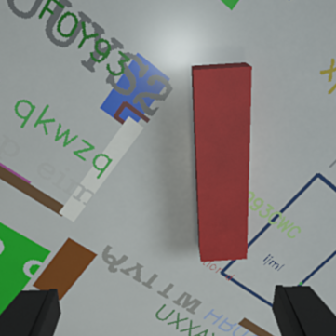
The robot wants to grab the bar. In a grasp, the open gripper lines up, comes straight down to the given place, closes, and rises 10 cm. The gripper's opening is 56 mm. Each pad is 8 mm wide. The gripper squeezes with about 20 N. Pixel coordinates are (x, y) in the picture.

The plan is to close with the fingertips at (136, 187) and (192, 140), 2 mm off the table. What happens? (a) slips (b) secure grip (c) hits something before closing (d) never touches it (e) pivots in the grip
c
